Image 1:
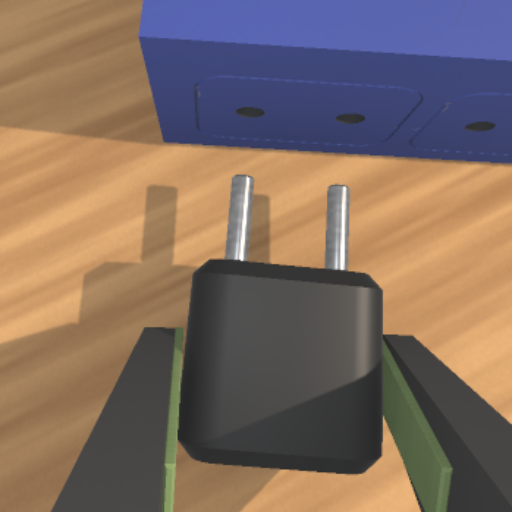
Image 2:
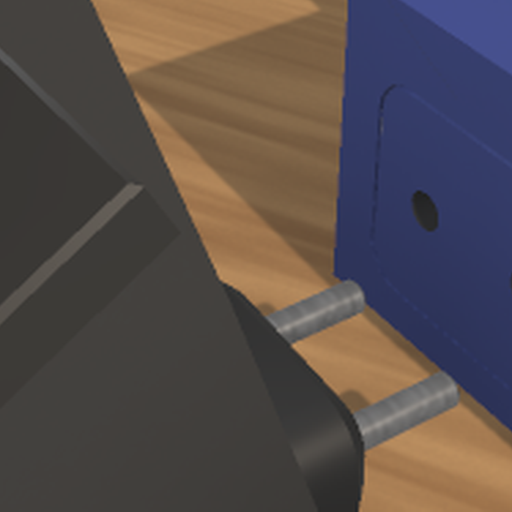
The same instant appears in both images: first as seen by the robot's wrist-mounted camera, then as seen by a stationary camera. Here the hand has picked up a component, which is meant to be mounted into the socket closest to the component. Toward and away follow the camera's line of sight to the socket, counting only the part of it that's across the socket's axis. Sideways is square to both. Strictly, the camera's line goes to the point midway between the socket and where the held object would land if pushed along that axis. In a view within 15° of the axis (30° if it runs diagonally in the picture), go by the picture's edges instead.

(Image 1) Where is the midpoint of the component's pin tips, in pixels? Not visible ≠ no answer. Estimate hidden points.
(291,181)
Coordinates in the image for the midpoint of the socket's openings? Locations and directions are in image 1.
(300,115)
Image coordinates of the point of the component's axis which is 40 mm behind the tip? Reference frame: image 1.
(278,407)
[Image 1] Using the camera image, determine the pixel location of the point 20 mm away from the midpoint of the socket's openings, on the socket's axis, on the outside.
(299,221)
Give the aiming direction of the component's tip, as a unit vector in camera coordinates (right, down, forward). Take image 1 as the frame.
[0.09, -0.94, 0.33]
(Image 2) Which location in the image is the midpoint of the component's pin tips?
(403,339)
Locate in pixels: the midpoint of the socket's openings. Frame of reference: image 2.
(473,250)
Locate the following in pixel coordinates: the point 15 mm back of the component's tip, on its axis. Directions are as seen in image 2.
(302,386)
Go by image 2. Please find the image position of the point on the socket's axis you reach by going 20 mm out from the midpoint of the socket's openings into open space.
(345,305)
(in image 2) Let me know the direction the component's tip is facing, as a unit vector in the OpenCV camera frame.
[0.85, -0.24, 0.47]
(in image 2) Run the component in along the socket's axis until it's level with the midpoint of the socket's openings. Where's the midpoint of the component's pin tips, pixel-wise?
(466,311)
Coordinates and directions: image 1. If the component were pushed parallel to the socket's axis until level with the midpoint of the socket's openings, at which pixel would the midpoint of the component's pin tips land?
(292,132)
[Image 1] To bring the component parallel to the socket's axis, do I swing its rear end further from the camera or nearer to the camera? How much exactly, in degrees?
Nearer, 3°
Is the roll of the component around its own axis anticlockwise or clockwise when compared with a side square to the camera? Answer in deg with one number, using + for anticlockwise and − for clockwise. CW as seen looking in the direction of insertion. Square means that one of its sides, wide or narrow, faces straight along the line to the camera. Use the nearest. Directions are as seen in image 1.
-9
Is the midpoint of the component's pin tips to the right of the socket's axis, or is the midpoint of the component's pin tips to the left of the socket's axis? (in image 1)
Left
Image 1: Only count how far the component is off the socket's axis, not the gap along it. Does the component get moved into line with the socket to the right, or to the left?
right
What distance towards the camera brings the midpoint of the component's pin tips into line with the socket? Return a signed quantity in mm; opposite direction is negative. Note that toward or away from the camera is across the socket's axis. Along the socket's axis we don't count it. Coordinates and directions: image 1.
9.5
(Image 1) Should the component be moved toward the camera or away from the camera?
toward the camera
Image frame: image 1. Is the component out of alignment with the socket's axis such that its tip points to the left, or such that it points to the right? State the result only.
Right
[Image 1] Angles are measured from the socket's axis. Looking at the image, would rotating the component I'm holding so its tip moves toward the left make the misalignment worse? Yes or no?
No
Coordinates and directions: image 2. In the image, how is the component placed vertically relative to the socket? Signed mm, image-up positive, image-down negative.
-6.4 mm
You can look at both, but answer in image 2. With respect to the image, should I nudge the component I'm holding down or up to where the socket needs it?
up
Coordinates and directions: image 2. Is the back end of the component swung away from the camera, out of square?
Yes
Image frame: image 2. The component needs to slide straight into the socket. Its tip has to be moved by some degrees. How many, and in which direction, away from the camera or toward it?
3 degrees, away from the camera.
